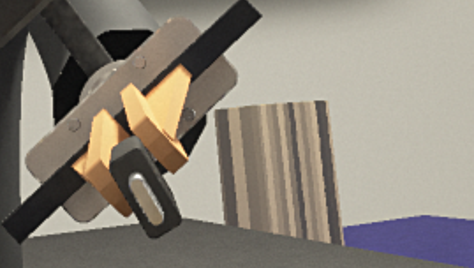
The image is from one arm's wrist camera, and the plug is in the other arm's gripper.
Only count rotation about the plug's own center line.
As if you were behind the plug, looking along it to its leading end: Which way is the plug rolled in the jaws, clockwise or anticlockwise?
Anticlockwise
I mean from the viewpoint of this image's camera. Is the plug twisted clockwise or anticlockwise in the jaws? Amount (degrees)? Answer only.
Clockwise, 12.4°
